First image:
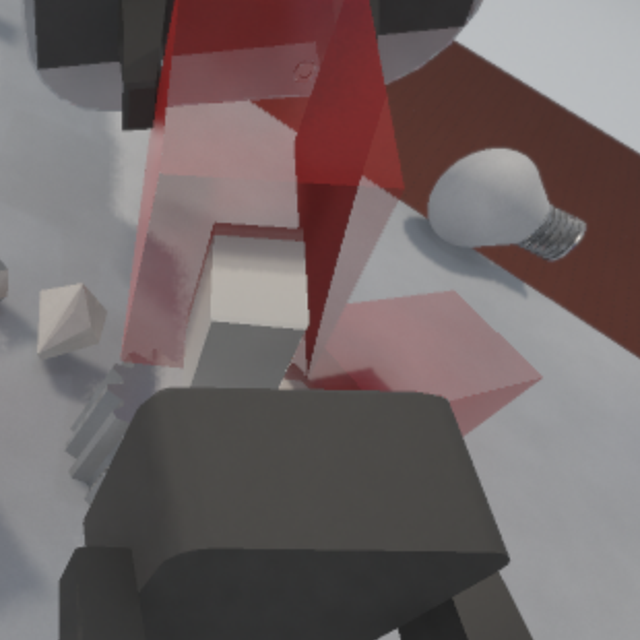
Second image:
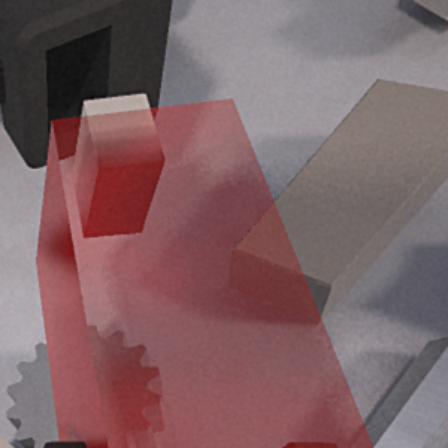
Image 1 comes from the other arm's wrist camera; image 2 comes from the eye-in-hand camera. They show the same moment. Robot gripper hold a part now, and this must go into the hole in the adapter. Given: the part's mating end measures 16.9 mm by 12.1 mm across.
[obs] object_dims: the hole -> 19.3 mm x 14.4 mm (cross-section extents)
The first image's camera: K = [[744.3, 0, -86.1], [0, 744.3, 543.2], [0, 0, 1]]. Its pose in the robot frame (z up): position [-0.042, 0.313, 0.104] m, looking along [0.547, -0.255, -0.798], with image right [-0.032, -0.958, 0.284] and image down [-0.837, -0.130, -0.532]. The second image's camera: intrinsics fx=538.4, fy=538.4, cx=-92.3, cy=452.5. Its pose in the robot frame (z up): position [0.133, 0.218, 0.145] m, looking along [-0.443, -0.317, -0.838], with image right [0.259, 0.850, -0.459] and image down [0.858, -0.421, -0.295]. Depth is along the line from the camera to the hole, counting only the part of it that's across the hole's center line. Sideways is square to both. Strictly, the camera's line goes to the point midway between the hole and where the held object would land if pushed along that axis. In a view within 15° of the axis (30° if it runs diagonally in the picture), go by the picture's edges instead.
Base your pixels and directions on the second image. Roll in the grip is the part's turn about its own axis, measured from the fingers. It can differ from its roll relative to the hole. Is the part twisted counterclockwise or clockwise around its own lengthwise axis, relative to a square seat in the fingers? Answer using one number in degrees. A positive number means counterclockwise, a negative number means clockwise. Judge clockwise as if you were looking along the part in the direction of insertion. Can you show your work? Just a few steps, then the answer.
Across its tip, its midline runs from (78, 137) to (133, 131)
Square in the fingers, that would run from (79, 134) to (131, 134)
So it's rolled about 7° counterclockwise
So: 7

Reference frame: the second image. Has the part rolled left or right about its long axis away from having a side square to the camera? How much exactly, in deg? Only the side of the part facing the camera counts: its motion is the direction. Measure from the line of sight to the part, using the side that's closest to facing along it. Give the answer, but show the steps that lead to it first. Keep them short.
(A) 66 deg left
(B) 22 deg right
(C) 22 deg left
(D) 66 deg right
Across its tip, its midline runs from (78, 137) to (133, 131)
Square to the camera, that would run from (78, 146) to (133, 122)
So it's rolled about 22° right
So: B

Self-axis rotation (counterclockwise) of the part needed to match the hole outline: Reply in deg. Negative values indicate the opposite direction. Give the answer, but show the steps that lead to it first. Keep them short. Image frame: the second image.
Across its tip, its midline runs from (78, 137) to (133, 131)
Matched to the hole, that would run from (78, 140) to (133, 128)
So it's rolled about 7° clockwise
So: 7

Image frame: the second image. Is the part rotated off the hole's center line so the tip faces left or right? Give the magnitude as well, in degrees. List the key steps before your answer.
Tip at (105, 134)
50 mm back along its center line: (148, 318)
If it were straight, that would be at (225, 282)
The difference has a component of 81.9 px left
At about 6.69 px/mm, that's 81.9 / 6.69 = 12.2 mm
Its back end leans asin(12.2 / 50) = 14° that way, so its tip points right
So: Right, 14 deg

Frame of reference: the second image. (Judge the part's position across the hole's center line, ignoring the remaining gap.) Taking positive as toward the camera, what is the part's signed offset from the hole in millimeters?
-2.8 mm

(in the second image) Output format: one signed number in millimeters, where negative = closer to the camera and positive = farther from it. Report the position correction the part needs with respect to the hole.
-2.8

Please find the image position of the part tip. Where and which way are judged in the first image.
(239, 371)

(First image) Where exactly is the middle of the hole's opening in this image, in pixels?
(276, 456)

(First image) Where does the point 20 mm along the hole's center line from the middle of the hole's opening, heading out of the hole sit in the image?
(245, 332)

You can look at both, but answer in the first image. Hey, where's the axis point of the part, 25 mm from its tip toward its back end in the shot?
(241, 258)

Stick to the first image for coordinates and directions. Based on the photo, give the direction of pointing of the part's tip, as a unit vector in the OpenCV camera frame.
[-0.23, 0.82, -0.52]

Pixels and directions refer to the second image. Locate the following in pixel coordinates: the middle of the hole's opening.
(77, 85)

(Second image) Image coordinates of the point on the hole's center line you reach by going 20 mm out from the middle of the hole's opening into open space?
(113, 128)

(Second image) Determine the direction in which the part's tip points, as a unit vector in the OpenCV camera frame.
[0.00, -0.91, 0.42]

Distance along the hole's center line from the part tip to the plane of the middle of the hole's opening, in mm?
16.1 mm

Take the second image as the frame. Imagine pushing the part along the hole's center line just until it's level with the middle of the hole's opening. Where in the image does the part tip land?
(78, 100)

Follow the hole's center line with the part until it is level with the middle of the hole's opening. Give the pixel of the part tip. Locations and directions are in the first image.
(263, 470)

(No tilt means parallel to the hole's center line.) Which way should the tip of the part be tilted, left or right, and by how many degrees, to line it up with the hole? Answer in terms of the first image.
Right, 9 degrees

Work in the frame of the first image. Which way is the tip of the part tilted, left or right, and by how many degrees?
Left, 9 degrees

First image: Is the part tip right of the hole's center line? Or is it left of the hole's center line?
Left

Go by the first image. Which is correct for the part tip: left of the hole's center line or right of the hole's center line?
Left
